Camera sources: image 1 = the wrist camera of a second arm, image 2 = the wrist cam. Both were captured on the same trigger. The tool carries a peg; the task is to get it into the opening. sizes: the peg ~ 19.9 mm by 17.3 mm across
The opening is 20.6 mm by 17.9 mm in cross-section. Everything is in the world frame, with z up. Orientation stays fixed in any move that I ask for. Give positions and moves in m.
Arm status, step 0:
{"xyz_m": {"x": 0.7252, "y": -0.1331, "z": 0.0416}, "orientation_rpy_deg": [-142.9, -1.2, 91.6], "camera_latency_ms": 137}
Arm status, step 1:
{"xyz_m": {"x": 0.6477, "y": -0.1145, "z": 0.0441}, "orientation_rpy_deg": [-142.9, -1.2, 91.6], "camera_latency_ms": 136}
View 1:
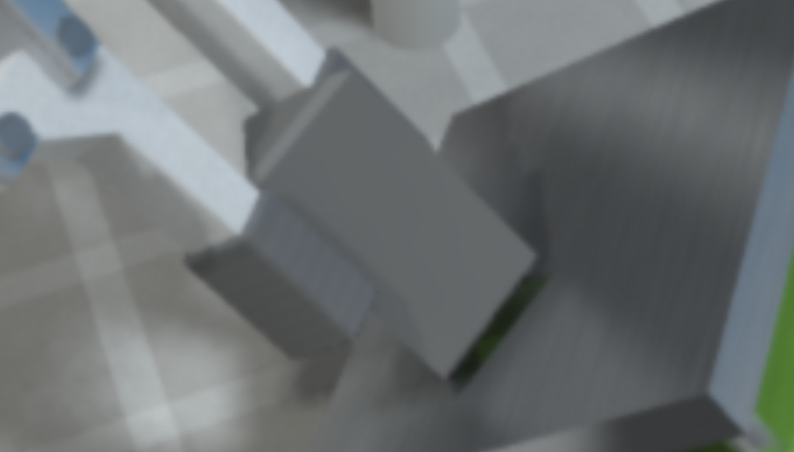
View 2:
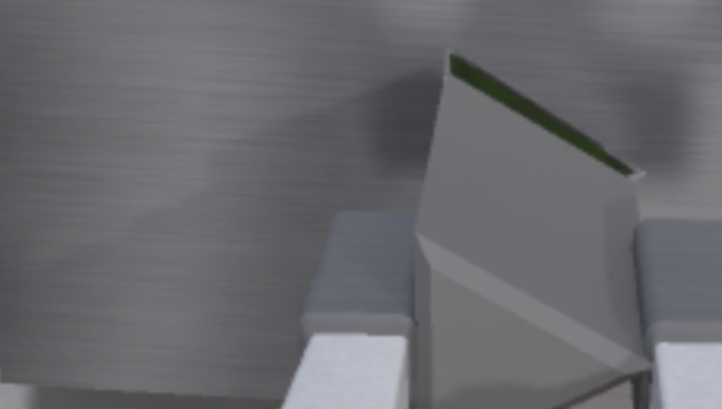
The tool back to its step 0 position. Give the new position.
{"x": 0.7252, "y": -0.1331, "z": 0.0416}
